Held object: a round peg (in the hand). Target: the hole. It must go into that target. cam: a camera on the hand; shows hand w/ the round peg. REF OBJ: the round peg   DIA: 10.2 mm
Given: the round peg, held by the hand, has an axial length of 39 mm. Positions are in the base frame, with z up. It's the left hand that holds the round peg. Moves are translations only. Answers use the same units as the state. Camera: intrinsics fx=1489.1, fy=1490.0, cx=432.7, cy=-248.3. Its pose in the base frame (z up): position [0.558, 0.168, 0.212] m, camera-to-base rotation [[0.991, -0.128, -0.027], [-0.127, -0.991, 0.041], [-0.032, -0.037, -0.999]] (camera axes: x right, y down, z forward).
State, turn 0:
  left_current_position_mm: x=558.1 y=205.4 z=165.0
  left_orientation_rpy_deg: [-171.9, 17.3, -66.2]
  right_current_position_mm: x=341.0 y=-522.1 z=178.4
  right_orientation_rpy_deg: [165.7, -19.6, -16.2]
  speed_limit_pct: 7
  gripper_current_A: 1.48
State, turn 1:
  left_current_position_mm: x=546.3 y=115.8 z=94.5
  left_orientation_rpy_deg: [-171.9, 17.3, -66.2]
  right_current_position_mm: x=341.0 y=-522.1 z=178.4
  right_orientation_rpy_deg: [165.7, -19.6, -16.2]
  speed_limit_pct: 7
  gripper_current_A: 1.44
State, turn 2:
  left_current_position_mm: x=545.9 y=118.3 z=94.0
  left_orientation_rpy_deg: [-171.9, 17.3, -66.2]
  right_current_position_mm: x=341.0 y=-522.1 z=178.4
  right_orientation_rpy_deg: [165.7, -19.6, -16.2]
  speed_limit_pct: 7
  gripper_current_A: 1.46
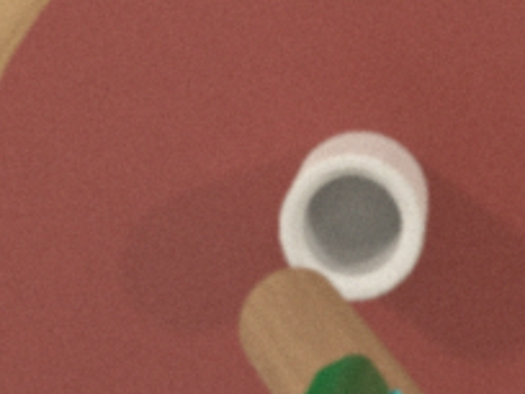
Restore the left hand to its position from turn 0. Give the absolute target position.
x=558.1 y=205.4 z=165.0
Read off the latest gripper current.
1.46 A
